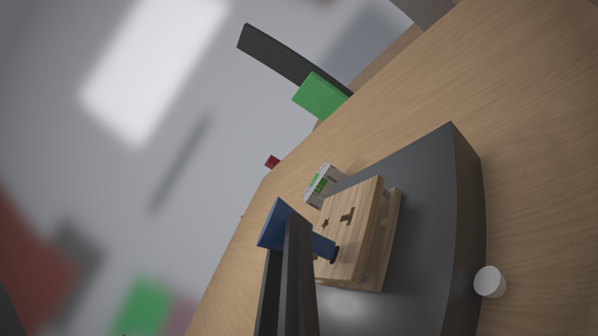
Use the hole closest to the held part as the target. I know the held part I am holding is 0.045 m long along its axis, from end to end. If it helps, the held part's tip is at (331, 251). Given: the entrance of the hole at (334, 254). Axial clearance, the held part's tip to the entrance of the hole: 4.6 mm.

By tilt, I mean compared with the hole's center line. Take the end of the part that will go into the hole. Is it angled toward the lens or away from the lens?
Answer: Toward the lens
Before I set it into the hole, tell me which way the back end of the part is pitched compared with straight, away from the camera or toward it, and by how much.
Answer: Away from the camera by 3.9°
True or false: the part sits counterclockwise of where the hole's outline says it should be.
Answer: True.
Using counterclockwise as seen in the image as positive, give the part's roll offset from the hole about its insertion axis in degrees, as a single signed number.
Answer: 10.6
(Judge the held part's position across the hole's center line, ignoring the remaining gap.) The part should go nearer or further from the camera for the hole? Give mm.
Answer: Further, 2.5 mm.
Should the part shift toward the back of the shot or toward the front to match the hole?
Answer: Toward the back
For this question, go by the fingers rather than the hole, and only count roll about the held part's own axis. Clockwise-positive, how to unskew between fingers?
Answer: -29.3°
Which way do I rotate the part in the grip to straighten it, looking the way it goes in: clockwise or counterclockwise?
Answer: counterclockwise
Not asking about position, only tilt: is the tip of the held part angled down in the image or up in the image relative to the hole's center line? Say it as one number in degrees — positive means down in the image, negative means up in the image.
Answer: -1.2
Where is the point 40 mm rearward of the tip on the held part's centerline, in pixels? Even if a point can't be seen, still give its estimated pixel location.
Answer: (275, 223)
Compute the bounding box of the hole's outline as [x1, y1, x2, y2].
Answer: [329, 245, 339, 264]
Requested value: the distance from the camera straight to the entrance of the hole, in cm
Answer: 15.2 cm
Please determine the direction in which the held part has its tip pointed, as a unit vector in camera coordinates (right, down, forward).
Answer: [0.85, 0.49, 0.16]
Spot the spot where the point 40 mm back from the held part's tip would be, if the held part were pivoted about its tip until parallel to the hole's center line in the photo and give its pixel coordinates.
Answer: (277, 223)
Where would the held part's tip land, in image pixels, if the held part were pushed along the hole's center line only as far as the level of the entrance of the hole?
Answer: (337, 253)
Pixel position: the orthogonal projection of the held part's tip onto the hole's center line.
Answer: (329, 252)
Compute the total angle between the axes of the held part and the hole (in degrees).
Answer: 4.1 degrees
